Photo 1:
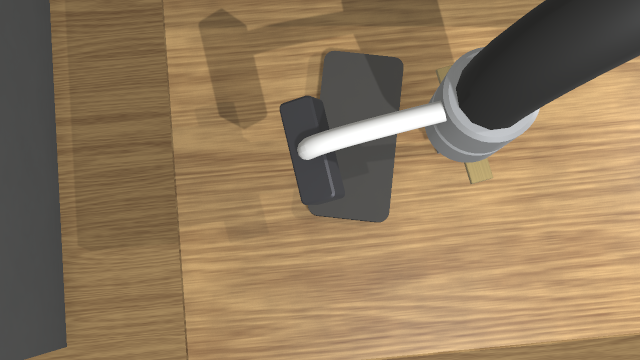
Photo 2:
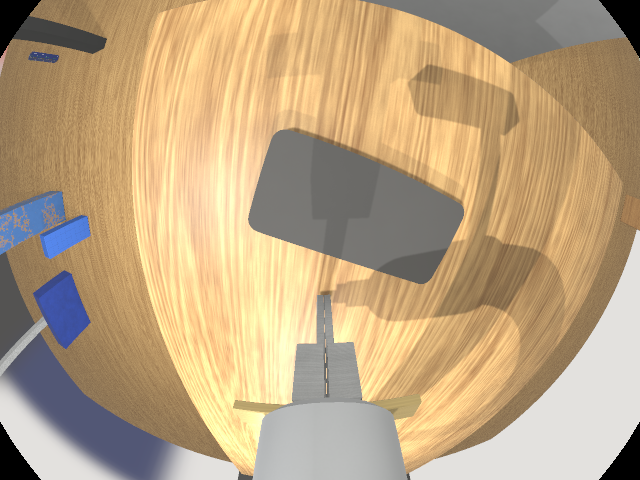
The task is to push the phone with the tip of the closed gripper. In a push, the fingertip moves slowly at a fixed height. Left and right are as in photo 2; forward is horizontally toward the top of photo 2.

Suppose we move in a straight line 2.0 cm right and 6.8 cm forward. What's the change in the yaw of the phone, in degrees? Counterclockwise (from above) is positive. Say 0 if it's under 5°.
-7

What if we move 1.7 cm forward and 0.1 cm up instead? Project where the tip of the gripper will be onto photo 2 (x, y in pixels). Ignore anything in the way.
(324, 283)
